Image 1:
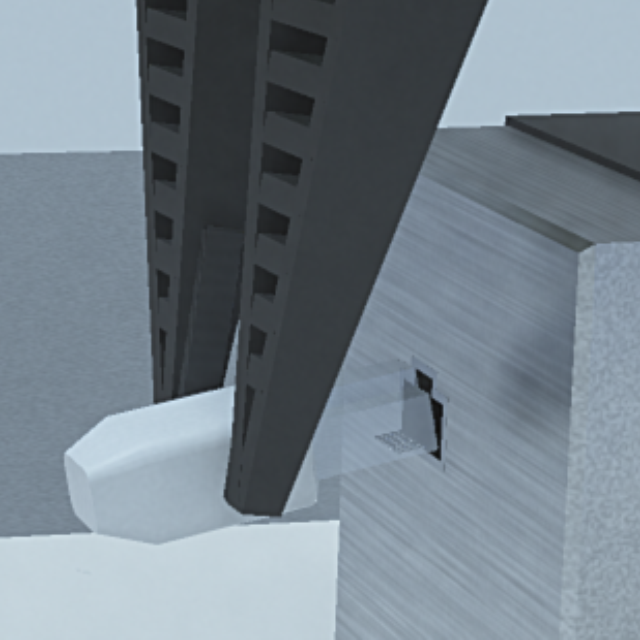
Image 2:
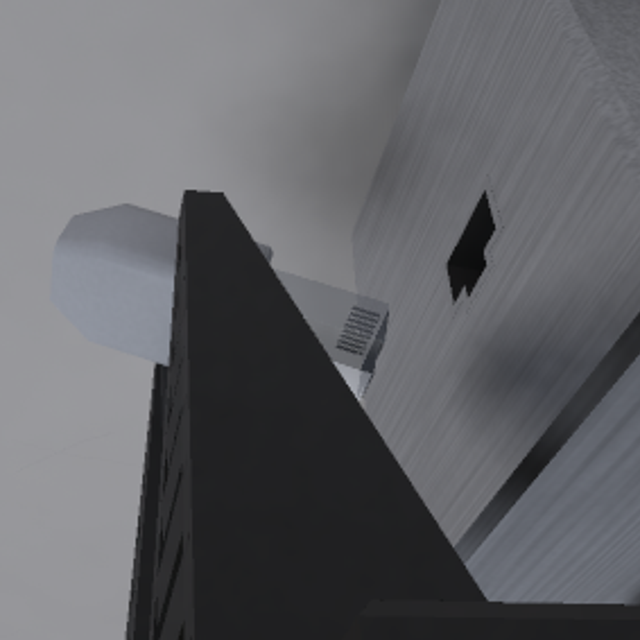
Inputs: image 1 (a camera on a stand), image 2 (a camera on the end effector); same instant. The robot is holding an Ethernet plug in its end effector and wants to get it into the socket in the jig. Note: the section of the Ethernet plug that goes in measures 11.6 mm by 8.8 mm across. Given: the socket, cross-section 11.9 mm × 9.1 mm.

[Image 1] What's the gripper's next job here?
Tilt the Ethernet plug's back end 10 degrees toward the top of the picture and 3 degrees to the near side, pivoting on its tip. Shift the Ethernet plug 1.2 mm toward the bottom of the picture and 15.3 mm to the far side. Then push it straight in.
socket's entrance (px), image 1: [422, 419]
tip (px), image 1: [414, 409]
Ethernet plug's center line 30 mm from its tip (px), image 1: [164, 471]
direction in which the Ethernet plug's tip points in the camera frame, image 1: [0.95, -0.21, 0.23]
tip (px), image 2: [372, 355]
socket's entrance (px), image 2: [469, 248]
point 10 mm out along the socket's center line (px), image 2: [383, 233]
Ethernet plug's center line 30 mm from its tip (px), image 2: [137, 282]
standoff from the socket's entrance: 7.2 mm
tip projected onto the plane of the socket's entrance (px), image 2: [431, 365]
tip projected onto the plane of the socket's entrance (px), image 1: [474, 405]
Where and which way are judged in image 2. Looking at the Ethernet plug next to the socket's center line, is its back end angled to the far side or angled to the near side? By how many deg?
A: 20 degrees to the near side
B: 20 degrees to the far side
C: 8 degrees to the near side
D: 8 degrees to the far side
D
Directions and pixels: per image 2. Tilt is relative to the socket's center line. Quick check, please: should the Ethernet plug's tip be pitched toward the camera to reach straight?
No
